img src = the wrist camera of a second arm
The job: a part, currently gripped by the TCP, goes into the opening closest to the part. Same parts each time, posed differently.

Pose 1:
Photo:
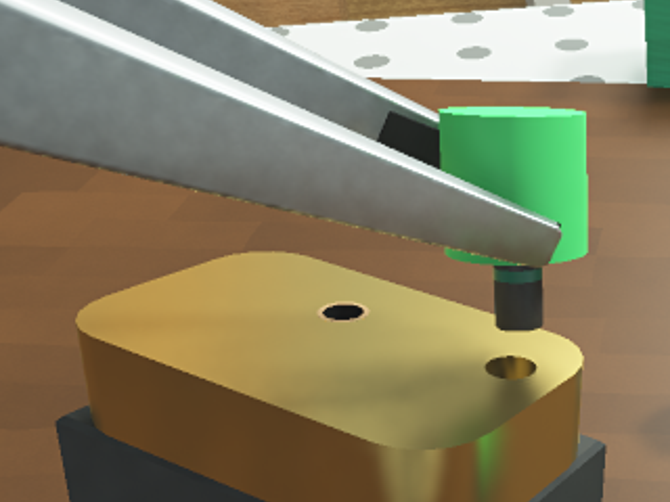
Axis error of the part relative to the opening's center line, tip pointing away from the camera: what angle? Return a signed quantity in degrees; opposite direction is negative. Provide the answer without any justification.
-10

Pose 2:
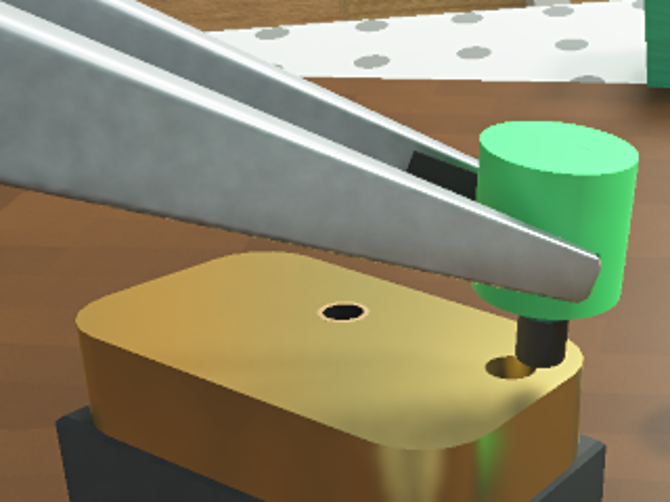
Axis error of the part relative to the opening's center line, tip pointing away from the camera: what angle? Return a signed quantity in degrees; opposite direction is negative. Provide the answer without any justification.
3

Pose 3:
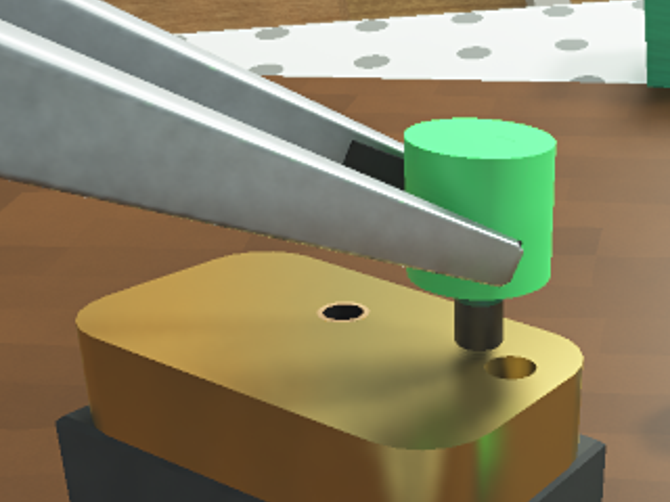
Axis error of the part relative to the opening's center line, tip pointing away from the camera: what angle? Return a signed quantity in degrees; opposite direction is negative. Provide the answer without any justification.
0

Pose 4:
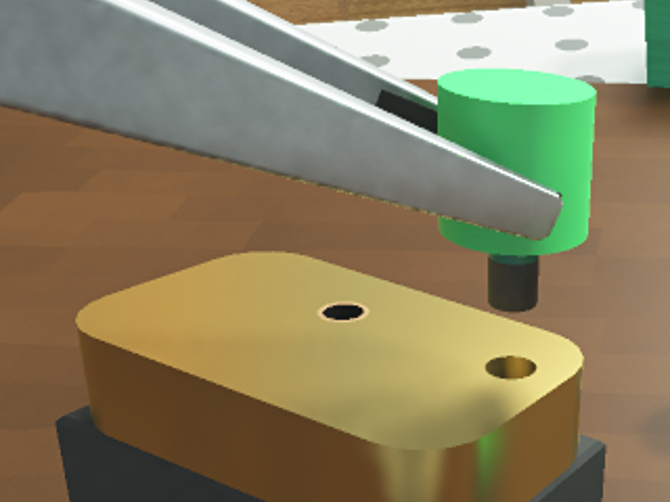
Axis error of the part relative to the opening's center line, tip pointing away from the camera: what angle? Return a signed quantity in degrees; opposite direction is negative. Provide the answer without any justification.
0

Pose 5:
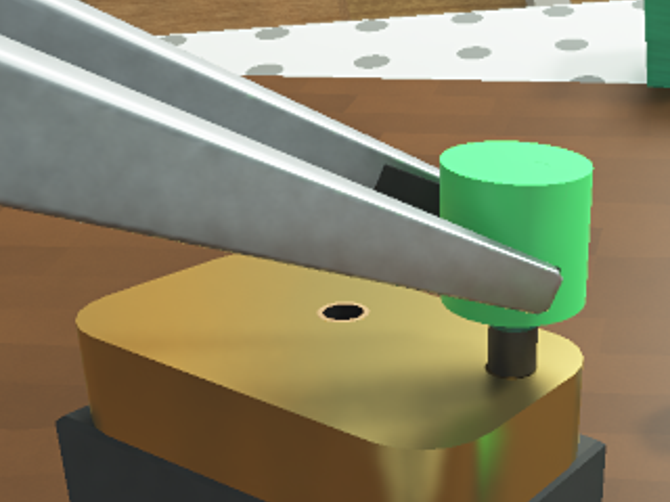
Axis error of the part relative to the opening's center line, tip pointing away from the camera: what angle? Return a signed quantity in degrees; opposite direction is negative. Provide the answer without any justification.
0

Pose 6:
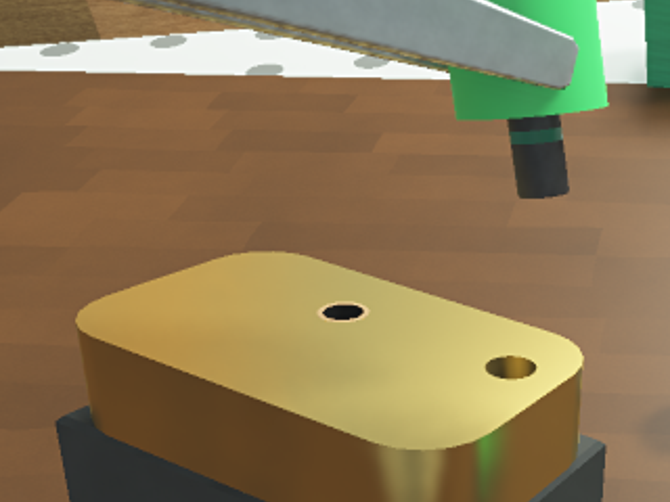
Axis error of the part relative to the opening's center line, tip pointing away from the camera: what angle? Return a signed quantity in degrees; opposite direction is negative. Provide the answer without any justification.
-10
